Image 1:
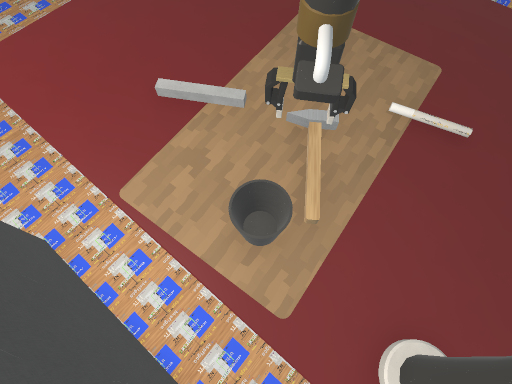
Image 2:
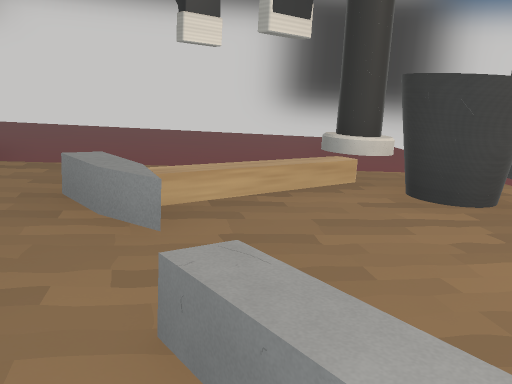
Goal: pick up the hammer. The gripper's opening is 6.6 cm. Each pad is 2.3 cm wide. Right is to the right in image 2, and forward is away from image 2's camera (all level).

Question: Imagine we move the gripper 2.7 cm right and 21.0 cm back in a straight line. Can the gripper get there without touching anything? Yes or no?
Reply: Yes
